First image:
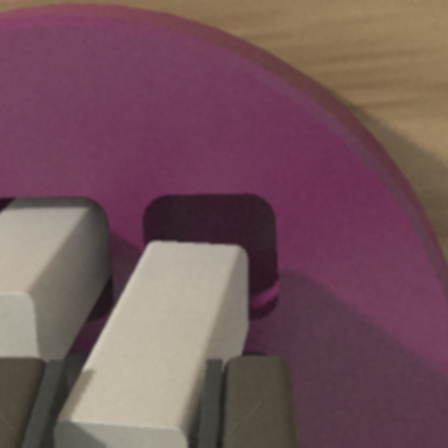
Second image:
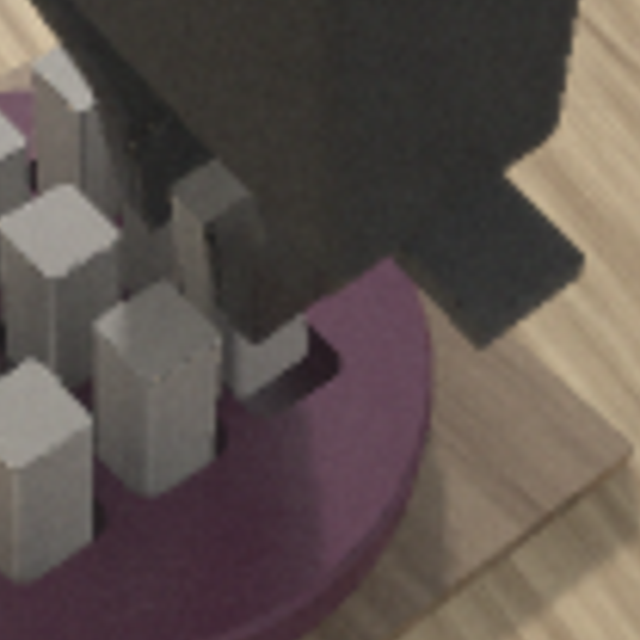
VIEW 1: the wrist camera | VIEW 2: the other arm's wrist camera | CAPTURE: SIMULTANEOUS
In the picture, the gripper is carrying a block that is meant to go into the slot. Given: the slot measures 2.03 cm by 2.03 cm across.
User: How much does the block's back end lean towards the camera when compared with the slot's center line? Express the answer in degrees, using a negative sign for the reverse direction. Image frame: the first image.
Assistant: -7
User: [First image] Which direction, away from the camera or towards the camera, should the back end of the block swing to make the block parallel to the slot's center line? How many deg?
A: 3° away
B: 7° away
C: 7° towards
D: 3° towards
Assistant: C
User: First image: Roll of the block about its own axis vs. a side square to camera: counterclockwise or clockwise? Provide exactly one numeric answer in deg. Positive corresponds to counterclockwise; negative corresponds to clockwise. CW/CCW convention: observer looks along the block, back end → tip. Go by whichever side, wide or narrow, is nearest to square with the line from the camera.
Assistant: 20
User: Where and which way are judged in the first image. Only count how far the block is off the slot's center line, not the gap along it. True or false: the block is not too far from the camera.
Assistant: False
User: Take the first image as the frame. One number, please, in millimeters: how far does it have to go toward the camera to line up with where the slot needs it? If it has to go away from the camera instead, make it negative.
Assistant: +3.8 mm
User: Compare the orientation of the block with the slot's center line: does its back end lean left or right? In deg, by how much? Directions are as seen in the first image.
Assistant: left, 1°
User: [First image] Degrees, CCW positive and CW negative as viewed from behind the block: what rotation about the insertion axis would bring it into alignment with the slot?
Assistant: 3°
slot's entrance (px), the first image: (210, 257)
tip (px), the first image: (197, 288)
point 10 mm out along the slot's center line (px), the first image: (201, 285)
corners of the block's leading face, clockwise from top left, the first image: (146, 240), (247, 245), (248, 336), (150, 330)
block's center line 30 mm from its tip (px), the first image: (147, 416)
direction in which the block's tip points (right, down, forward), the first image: [0.12, -0.27, 0.96]
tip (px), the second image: (249, 348)
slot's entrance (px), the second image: (269, 356)
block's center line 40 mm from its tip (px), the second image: (234, 198)
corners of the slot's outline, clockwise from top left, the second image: (186, 348), (275, 291), (352, 365), (263, 425)
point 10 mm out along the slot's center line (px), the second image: (273, 322)
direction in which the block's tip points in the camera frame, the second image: [0.08, 0.58, 0.81]
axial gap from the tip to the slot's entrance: 3.4 mm
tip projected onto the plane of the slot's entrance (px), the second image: (247, 360)
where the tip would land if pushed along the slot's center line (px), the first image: (200, 279)
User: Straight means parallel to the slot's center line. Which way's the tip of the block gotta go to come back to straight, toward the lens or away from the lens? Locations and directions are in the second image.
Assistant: Toward
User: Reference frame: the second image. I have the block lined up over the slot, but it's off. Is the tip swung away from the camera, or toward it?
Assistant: Away from the camera.
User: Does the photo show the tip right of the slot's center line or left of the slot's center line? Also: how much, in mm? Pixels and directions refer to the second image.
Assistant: left, 3.6 mm
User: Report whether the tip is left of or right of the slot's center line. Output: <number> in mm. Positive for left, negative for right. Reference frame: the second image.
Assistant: 3.6
